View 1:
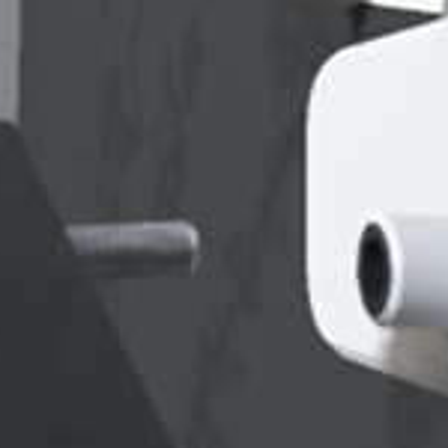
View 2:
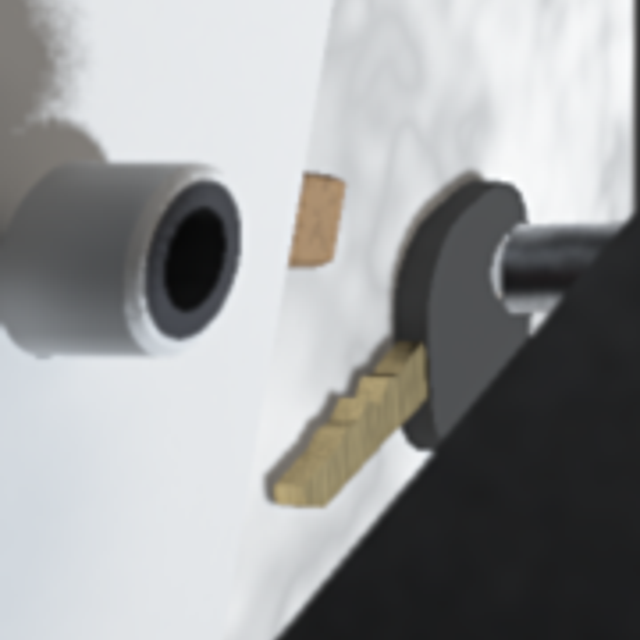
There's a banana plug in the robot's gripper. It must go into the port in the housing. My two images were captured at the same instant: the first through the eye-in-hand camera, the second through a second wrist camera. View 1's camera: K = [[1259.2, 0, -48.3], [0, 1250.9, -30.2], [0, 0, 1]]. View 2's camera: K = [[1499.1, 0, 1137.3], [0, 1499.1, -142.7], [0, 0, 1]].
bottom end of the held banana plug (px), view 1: (194, 247)
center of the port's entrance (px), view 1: (374, 268)
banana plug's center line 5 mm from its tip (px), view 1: (128, 250)
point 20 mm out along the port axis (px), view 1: (112, 256)
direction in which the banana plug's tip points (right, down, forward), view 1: [1.00, -0.04, 0.02]
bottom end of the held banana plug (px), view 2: (507, 268)
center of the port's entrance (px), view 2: (195, 258)
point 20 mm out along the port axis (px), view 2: (635, 266)
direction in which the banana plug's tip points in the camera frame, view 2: [-1.00, 0.05, 0.07]
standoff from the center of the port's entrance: 1.38 cm
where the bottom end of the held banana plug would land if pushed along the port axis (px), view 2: (206, 263)
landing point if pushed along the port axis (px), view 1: (374, 256)

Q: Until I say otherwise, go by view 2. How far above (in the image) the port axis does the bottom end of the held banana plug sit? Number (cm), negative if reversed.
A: -0.02

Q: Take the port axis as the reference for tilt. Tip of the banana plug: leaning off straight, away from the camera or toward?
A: Away

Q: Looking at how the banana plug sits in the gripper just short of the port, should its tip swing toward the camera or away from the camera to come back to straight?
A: Its tip should swing 5.2° toward the camera.

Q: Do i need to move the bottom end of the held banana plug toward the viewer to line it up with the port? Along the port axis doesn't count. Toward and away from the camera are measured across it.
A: yes

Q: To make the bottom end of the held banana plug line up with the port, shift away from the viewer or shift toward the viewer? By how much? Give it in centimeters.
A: 0.10 cm toward

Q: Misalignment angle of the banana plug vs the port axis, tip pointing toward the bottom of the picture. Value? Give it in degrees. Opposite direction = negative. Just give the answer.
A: +2.3
